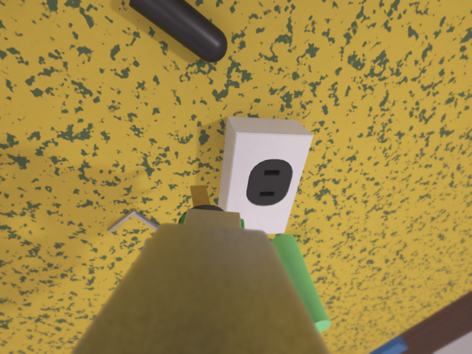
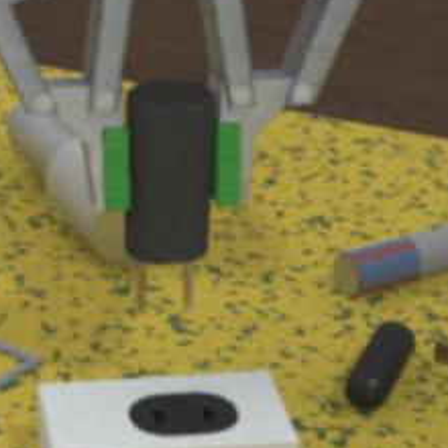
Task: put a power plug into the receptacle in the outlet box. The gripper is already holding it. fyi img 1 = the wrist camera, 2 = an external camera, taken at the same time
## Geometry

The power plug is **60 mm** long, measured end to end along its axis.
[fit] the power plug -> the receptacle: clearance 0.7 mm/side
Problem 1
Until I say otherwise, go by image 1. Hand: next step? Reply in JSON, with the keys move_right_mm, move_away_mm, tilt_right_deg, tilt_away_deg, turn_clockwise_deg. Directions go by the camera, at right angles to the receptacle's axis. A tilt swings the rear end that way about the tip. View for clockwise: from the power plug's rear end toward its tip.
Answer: {"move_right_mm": 33.5, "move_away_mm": 14.6, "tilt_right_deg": -2, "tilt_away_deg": -1, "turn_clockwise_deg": 0}
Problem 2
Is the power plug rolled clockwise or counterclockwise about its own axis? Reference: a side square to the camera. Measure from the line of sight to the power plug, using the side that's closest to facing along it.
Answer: clockwise
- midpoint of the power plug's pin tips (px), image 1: (197, 198)
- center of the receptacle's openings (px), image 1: (269, 183)
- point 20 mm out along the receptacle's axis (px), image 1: (283, 209)
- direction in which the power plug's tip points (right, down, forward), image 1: [-0.24, -0.54, 0.81]
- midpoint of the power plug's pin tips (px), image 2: (164, 307)
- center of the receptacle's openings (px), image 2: (183, 413)
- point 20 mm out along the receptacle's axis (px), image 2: (185, 342)
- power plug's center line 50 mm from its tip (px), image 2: (169, 131)
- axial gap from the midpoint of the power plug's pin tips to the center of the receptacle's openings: 12 mm
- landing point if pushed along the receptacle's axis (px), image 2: (163, 347)
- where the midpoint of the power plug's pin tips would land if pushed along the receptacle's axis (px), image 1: (195, 183)
